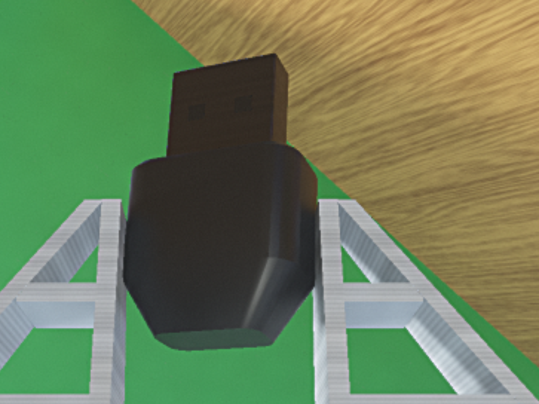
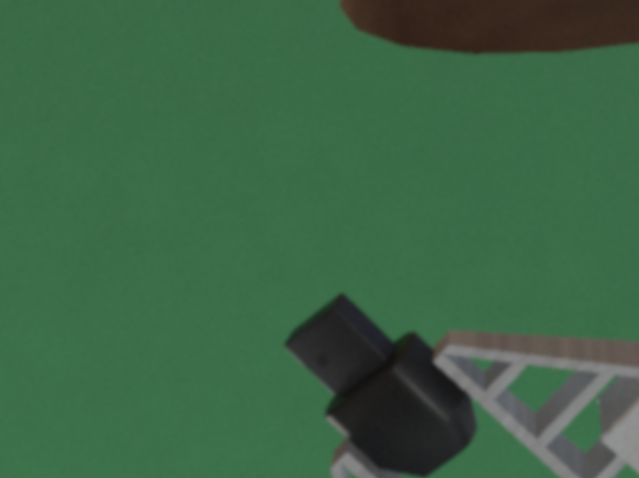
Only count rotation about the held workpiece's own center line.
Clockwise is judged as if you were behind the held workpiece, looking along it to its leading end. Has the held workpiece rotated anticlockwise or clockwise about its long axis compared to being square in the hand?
anticlockwise
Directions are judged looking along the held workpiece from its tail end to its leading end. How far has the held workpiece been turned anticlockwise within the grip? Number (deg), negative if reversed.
+23
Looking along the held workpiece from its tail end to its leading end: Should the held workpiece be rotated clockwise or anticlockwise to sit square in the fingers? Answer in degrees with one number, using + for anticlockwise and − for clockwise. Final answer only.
-23
